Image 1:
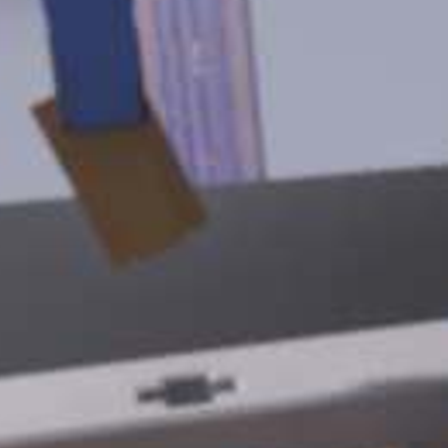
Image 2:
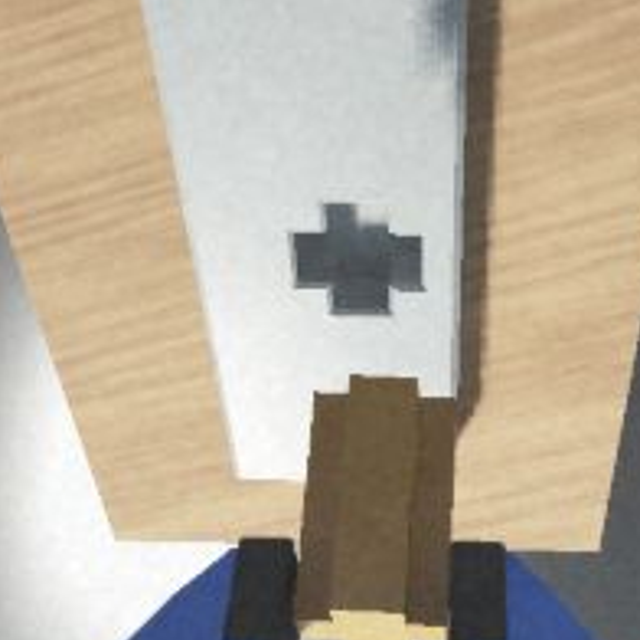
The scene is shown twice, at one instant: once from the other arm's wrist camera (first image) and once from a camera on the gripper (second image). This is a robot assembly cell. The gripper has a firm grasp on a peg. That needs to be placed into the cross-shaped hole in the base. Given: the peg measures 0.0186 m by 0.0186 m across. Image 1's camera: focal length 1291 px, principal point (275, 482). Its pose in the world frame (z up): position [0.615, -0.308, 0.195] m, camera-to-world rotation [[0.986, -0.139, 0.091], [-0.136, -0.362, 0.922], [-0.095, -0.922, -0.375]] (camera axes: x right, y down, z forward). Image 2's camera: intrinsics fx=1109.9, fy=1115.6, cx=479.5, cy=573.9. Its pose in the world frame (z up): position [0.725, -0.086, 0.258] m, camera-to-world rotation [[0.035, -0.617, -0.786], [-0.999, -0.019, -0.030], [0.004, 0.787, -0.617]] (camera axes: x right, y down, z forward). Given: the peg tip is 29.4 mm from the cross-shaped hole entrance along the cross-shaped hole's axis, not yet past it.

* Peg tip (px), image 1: (162, 242)
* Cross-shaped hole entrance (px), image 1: (189, 388)
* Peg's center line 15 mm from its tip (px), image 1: (122, 165)
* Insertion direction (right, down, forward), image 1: [0.10, 0.92, 0.38]
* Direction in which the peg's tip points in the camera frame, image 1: [0.43, 0.83, 0.36]
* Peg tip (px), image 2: (387, 409)
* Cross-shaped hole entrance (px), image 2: (358, 261)
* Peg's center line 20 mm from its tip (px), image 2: (377, 551)
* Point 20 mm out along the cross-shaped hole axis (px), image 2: (349, 351)
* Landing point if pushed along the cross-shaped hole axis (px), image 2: (396, 272)
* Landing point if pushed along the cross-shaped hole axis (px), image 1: (182, 399)
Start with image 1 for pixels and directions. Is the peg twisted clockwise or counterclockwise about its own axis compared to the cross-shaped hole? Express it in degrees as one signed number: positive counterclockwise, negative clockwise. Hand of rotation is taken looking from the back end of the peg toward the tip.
0
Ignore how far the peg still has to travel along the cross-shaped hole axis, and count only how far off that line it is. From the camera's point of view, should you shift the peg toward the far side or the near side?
The far side
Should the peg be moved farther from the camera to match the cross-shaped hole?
Yes
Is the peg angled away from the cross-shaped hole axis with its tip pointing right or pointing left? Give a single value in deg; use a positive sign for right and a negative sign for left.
20
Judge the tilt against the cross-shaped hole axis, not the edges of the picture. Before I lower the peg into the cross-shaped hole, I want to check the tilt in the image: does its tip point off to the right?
Yes
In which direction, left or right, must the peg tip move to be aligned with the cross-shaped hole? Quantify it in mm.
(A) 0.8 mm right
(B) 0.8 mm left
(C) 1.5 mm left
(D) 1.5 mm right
D
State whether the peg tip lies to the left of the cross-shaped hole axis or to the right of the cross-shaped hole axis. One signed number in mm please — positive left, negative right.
1.5
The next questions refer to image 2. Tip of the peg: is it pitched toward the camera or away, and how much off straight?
Toward, 20°
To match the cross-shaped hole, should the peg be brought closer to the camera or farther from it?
Closer
